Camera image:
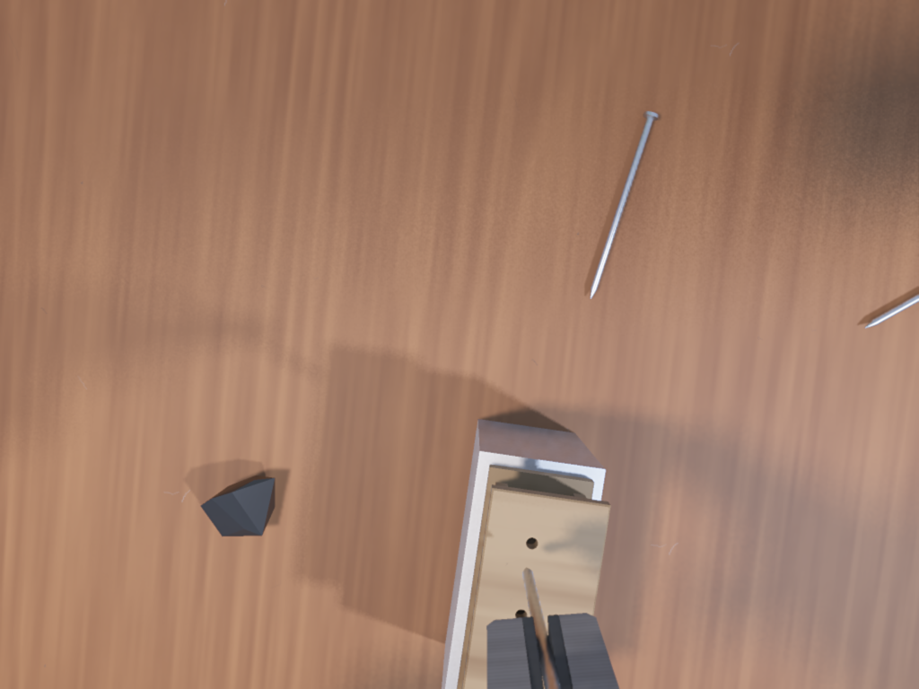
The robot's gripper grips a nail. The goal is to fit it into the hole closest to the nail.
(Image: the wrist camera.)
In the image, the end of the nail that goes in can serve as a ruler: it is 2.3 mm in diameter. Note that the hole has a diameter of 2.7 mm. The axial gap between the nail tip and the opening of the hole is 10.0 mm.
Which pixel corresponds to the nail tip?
[526, 568]
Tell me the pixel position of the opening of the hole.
[532, 543]
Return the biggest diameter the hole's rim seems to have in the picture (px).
12
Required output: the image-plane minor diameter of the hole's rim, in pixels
12
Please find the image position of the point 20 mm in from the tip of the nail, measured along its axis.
[535, 608]
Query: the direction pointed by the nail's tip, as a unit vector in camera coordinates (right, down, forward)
[0.01, -0.05, 1.00]
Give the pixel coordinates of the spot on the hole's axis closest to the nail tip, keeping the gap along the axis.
[536, 559]
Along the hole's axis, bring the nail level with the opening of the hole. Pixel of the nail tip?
[523, 551]
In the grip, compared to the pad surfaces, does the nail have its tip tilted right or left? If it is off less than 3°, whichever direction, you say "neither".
neither
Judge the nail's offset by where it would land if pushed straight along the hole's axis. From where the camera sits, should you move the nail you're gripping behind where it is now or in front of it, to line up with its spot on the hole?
In front
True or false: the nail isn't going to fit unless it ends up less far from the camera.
True
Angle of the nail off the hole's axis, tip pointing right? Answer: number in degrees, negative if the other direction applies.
-0.2
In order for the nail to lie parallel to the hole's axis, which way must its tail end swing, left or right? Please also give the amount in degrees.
0.2° left
